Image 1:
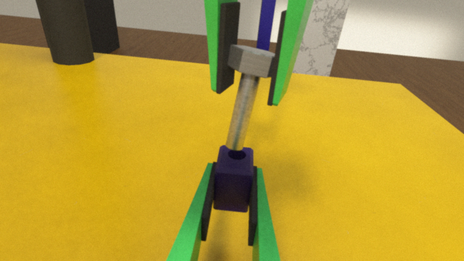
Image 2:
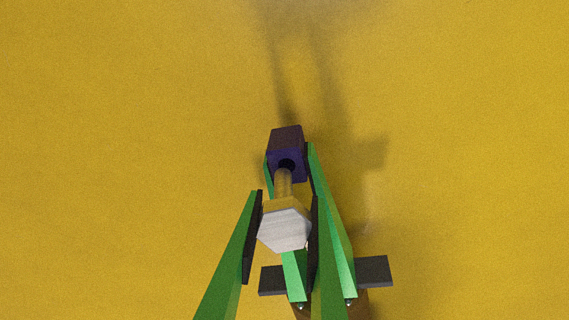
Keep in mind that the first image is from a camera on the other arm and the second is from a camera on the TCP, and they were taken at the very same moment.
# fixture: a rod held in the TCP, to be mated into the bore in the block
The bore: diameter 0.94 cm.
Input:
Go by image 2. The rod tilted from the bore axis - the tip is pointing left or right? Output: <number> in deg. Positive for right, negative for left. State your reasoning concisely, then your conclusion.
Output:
Tip at [283, 175]
30 mm back along its center line: [283, 207]
If it were straight, that would be at [277, 216]
The difference has a component of 5.3 px right
At about 2.33 px/mm, that's 5.3 / 2.33 = 2.3 mm
Its rear end leans asin(2.3 / 30) = 4° that way, so its tip points left
=> -4

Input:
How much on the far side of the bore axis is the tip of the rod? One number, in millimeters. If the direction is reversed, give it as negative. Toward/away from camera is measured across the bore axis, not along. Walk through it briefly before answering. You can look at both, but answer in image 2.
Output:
Image 2: tip at [283, 175], bore at [286, 165]
Image 1: tip at [233, 146], bore at [237, 154]
Let g be the gap along the axis, d the offset away from image 2's camera, and s the offset to the right in image 2
s ≈ -1.2 mm
In image 2 it looks 5.0 mm out along the axis: 0.57 g + 0.82 d + 0.01 s = 5.0
In image 1 it looks 3.5 mm out along the axis: 0.83 g - 0.53 d - 0.19 s = 3.5
Solving: g = 5.4 mm, d = 2.3 mm
=> +2.3

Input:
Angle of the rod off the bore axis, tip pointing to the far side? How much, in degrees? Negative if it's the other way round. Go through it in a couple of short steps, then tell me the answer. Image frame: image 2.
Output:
Tip at [283, 175]
30 mm back along its center line: [283, 207]
If it were straight, that would be at [277, 216]
The difference has a component of 8.3 px to the near side
At about 1.72 px/mm, that's 8.3 / 1.72 = 4.8 mm
Its rear end leans asin(4.8 / 30) = 9° that way, so its tip points to the far side
=> +9
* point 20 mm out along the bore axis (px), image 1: [240, 119]
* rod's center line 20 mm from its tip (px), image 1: [243, 108]
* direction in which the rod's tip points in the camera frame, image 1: [-0.22, 0.90, 0.38]
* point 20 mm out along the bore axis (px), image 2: [283, 190]
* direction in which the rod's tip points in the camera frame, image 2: [-0.03, -0.43, 0.90]
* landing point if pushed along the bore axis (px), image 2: [283, 169]
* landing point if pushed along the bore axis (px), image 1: [233, 156]

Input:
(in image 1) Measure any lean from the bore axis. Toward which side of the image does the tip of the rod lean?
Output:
Left

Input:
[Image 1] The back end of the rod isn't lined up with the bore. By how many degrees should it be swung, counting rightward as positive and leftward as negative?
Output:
-7°

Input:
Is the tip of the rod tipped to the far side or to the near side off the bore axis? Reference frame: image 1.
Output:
near side

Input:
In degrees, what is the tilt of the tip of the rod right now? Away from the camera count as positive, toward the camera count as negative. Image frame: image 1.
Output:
-7°
